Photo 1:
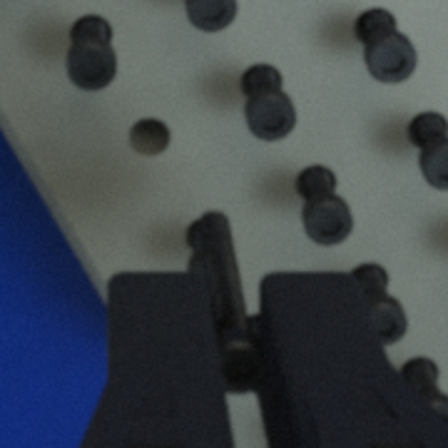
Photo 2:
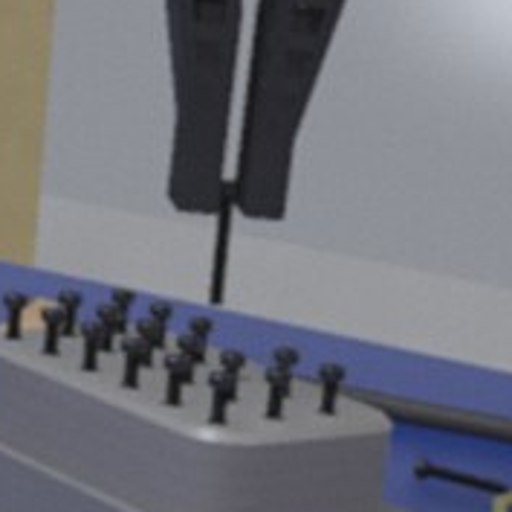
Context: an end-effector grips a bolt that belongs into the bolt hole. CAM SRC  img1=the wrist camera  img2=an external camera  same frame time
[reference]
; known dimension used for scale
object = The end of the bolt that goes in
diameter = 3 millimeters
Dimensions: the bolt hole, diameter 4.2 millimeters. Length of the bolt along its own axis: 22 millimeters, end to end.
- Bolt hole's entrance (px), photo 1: (149, 137)
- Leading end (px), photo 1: (213, 223)
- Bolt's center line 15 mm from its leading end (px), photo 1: (229, 317)
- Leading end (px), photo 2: (215, 304)
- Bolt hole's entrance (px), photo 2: (238, 378)
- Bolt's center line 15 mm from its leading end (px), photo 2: (224, 221)
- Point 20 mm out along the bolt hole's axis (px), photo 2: (250, 269)
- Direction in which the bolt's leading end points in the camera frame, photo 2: [-0.12, 0.95, 0.29]
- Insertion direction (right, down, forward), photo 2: [-0.12, 0.95, 0.29]
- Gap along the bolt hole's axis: 12.8 mm
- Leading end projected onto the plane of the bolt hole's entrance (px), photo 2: (208, 373)
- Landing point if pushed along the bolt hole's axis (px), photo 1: (202, 158)
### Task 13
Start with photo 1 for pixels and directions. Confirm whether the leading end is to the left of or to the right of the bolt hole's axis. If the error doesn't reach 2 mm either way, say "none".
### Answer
Right
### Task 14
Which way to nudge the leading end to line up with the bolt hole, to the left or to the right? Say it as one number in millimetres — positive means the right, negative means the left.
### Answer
-4.9
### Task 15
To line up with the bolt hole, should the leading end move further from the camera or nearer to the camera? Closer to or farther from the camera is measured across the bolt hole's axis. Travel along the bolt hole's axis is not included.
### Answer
Nearer
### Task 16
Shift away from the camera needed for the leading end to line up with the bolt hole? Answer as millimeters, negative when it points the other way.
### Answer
-3.0
